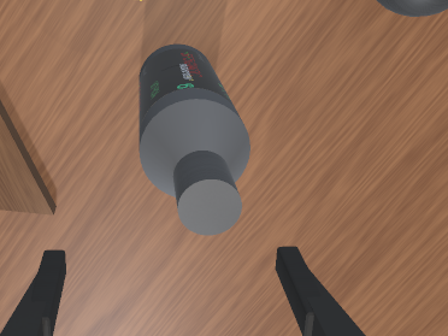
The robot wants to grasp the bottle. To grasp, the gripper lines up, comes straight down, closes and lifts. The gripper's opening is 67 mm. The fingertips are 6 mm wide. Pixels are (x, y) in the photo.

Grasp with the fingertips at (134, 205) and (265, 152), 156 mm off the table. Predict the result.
It's held firmly, and lifts cleanly.
